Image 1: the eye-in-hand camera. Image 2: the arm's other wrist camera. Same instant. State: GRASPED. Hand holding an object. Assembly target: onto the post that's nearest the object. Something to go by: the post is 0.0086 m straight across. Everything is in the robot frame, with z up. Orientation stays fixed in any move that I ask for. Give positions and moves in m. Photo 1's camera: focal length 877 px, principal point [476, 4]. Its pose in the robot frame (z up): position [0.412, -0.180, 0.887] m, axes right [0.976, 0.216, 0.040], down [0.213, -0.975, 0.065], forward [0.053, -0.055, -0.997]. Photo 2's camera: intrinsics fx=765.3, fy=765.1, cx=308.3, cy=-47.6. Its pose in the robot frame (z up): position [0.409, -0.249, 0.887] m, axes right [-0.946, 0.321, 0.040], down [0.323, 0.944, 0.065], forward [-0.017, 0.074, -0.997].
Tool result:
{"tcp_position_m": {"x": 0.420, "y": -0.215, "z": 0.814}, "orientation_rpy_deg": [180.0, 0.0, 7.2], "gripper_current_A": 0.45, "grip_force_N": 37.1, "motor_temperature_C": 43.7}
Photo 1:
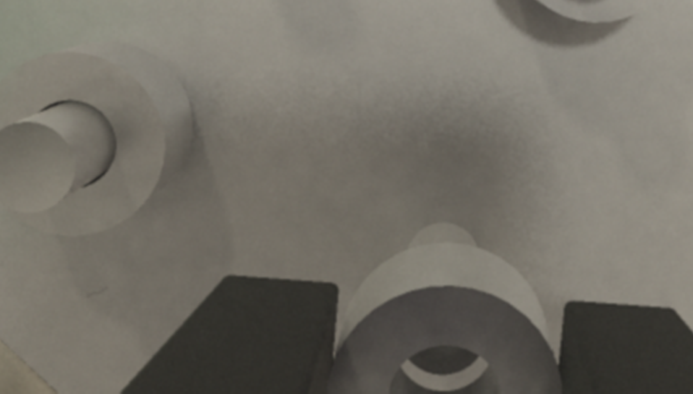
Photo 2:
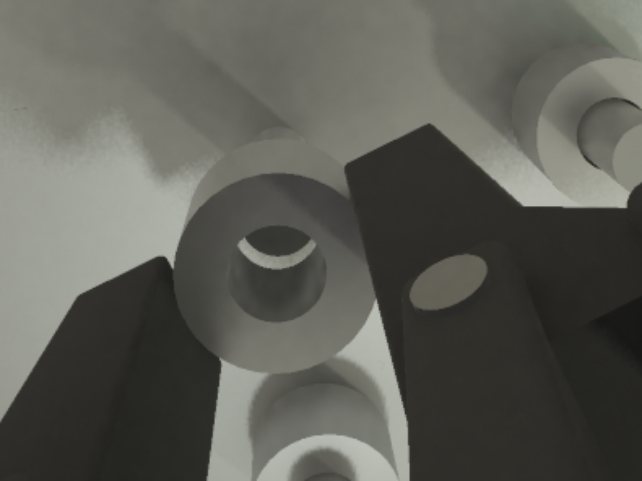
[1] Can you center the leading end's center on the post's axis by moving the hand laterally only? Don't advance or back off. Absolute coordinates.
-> {"x": 0.420, "y": -0.215, "z": 0.814}
